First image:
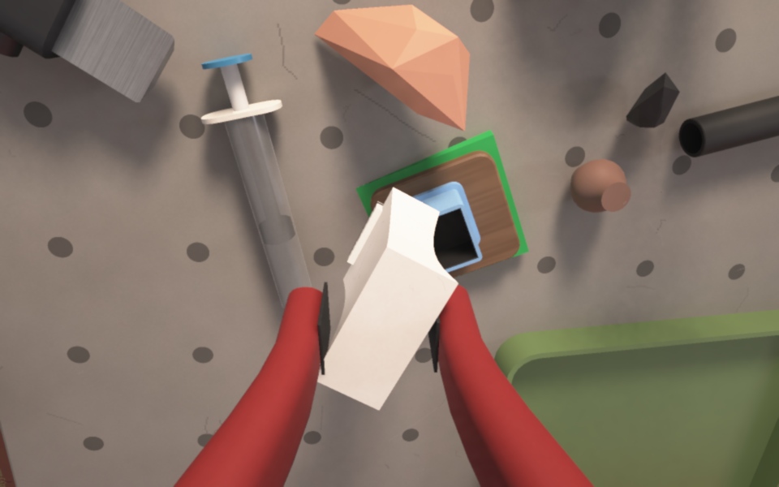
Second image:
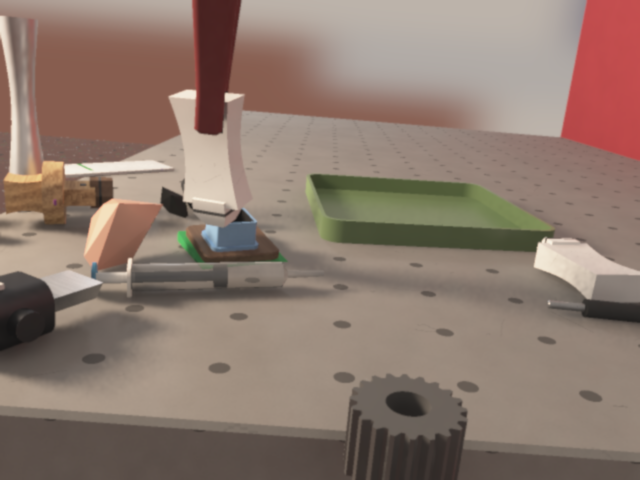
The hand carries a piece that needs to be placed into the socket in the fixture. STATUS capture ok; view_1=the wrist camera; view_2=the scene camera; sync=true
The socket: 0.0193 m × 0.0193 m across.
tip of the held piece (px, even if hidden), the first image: x=391, y=234
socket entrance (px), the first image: x=441, y=243
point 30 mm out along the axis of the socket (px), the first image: x=455, y=292
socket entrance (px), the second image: x=231, y=215
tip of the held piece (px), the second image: x=220, y=221
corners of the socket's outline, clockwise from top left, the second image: x=209, y=210, x=242, y=208, x=253, y=221, x=220, y=223
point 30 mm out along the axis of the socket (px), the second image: x=235, y=164
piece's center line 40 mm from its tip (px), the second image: x=212, y=149
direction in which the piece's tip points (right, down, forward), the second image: [0.02, 0.89, 0.45]
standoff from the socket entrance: 2.6 mm
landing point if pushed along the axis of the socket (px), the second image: x=220, y=226
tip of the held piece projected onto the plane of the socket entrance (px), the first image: x=390, y=230

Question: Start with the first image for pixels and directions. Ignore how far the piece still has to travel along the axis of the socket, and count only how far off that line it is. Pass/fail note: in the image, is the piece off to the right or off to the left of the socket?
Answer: Off to the left

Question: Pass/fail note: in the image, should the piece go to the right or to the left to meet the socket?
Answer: To the right

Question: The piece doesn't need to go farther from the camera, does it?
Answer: Yes, it does.

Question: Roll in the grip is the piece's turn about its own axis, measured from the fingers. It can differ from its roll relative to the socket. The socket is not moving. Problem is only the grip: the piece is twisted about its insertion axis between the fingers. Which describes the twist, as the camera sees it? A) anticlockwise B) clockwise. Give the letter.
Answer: B

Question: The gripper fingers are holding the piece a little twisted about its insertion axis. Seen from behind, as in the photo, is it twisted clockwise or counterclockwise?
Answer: Clockwise

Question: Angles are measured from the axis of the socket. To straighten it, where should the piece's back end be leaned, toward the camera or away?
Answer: It should be leaned away from the camera.

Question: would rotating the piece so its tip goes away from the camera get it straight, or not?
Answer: no

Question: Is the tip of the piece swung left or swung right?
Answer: It's swung right.

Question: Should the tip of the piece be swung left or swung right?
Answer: It should be swung left.

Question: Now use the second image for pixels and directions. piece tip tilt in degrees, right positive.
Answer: 9

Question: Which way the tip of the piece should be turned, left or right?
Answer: It should be turned to the left.
